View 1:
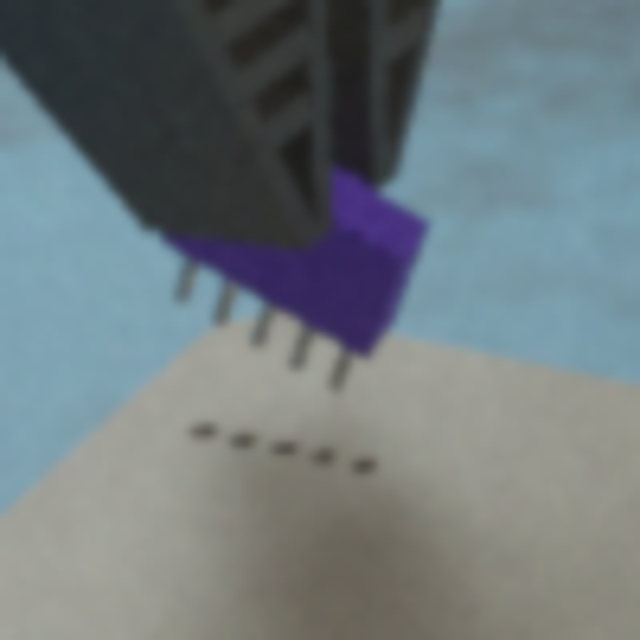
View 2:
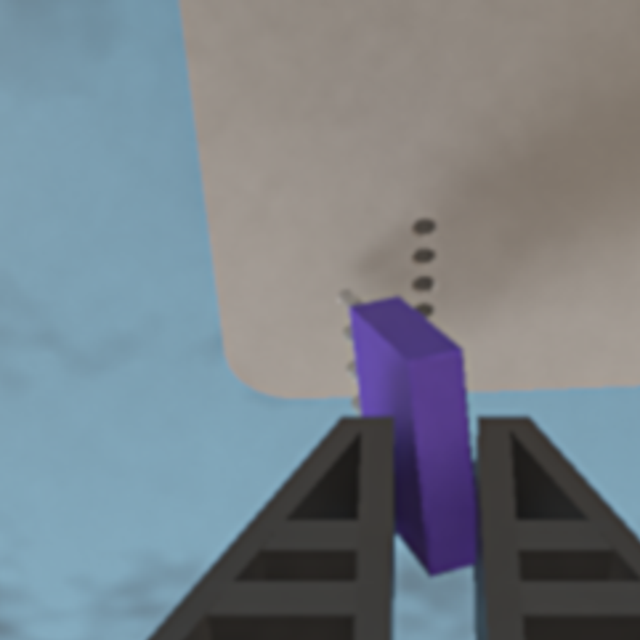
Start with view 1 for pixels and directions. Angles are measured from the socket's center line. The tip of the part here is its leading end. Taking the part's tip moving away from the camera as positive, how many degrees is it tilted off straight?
29.4°
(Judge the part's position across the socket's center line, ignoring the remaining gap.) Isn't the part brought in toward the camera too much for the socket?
No
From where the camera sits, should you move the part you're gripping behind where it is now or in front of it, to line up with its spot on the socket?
In front
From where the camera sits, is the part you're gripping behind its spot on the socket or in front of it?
Behind
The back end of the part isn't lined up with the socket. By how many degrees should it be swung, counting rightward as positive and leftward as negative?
-12.2°
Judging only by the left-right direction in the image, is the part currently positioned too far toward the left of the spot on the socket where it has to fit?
Yes
